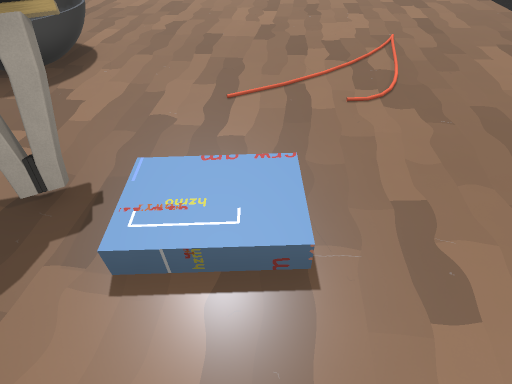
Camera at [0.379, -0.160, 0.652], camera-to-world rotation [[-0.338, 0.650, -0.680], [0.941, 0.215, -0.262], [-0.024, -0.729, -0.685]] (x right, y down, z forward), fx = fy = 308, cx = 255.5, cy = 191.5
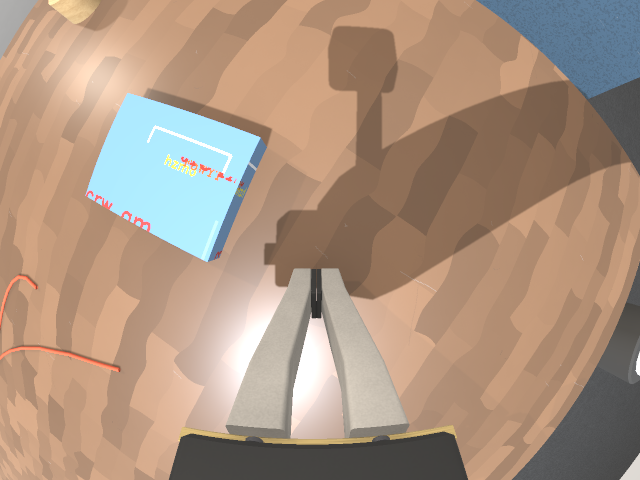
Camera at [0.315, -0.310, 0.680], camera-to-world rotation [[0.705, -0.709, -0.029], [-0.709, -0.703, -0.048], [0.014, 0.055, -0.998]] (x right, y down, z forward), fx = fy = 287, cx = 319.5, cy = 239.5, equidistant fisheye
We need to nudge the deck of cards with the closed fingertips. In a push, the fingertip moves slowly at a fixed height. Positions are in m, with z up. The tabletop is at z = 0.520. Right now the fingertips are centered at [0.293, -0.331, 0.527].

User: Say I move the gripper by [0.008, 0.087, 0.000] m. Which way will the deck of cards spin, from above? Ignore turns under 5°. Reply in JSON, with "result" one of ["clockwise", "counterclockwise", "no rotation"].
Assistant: {"result": "counterclockwise"}

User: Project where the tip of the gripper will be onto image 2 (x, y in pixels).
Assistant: [216, 161]
